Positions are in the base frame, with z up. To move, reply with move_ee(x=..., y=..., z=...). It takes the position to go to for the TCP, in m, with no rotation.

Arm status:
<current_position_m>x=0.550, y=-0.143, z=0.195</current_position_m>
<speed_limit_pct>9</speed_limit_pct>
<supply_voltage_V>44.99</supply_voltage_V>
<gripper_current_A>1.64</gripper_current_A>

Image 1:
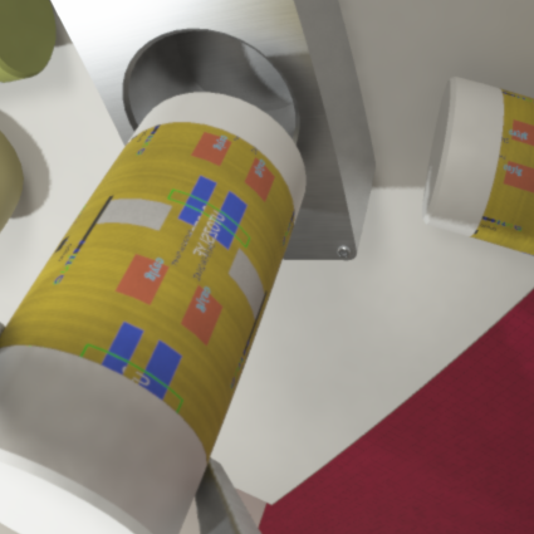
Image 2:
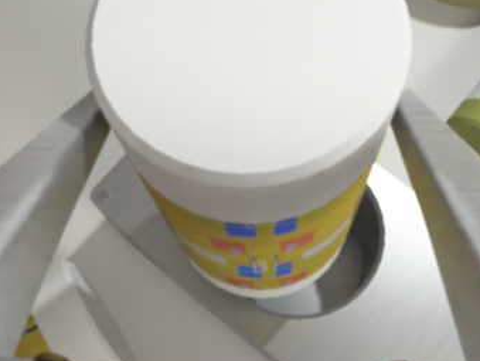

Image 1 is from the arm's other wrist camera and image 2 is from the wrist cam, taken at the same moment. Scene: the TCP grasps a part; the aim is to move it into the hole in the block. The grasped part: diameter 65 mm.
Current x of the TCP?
0.550 m
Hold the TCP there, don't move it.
move_ee(x=0.550, y=-0.143, z=0.195)
